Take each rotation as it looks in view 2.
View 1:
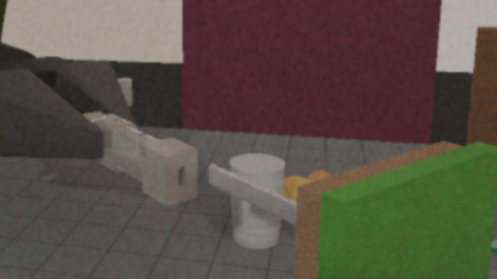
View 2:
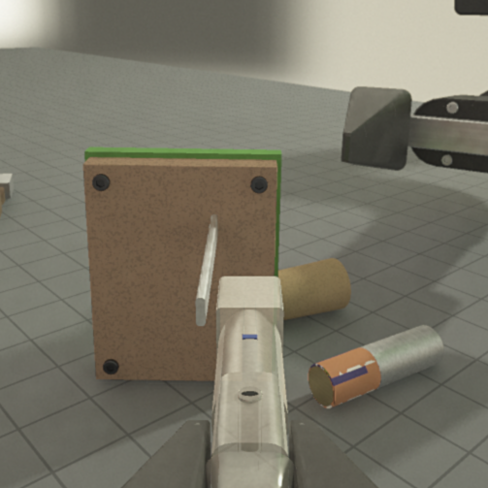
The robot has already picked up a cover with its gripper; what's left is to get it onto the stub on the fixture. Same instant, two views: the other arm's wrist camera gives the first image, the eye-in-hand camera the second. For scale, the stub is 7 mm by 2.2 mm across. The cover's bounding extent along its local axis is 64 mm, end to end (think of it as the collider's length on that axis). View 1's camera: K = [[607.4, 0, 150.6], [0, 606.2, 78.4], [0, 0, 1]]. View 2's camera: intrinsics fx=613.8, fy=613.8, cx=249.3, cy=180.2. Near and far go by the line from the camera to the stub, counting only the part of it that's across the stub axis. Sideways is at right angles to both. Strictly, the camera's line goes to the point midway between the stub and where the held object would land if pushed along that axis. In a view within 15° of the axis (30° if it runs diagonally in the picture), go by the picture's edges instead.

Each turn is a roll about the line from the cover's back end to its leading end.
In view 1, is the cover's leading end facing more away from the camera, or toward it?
toward
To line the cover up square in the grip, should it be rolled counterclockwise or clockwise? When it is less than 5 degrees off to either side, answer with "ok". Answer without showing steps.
ok
